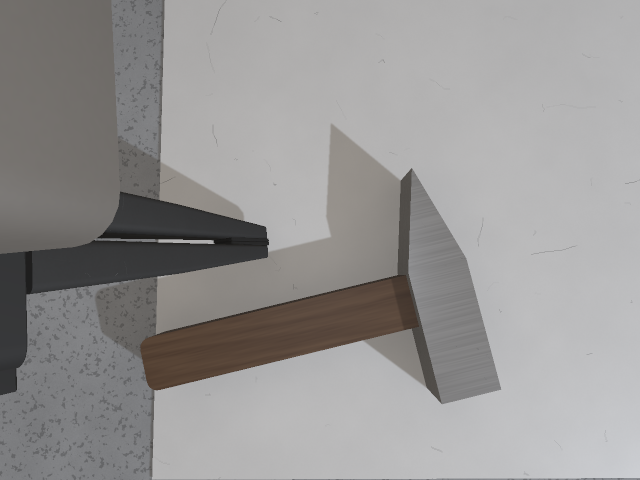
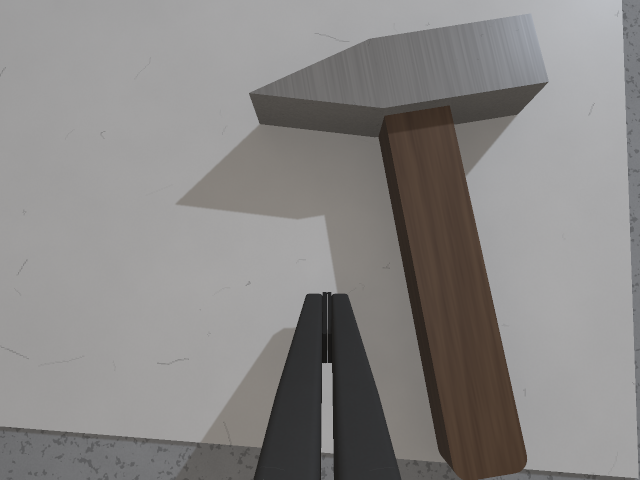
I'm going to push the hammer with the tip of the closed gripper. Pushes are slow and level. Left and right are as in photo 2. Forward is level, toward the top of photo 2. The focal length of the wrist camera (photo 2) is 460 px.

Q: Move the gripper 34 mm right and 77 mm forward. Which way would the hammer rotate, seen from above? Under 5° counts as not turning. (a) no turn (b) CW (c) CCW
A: c
